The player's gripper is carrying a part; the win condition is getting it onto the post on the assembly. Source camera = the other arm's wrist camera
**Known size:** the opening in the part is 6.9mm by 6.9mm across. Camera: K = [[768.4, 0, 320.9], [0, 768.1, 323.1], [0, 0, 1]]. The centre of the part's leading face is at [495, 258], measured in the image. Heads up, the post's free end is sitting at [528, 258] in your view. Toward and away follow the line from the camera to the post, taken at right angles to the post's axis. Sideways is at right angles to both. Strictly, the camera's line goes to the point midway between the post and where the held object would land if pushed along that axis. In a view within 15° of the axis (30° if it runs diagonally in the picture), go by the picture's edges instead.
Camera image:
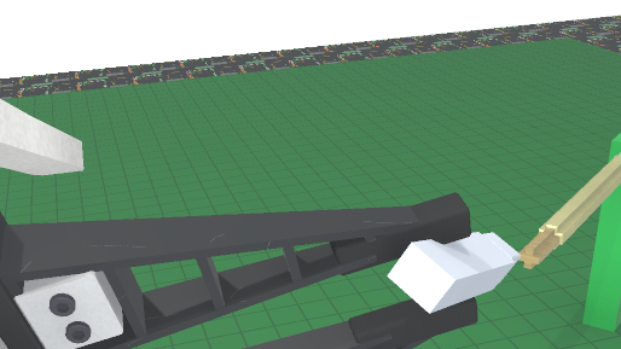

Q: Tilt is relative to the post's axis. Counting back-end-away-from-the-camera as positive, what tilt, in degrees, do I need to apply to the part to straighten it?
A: 18 degrees

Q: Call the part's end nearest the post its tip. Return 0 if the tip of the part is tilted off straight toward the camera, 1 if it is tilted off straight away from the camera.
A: 1

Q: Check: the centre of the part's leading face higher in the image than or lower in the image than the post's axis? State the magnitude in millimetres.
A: 6.7 mm higher

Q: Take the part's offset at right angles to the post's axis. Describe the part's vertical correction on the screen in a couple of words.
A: Move it down

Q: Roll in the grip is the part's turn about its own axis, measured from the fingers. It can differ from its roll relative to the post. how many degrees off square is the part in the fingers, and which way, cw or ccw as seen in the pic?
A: 30° cw

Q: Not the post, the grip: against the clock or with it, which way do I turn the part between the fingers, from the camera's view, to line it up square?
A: against

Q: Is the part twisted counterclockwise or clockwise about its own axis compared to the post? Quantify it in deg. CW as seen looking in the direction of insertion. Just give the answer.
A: 27° clockwise

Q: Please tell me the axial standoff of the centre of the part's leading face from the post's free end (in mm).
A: 19.7

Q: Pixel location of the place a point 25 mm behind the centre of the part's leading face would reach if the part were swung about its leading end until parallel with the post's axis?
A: [455, 295]

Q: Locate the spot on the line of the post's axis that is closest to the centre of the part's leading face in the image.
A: [501, 285]
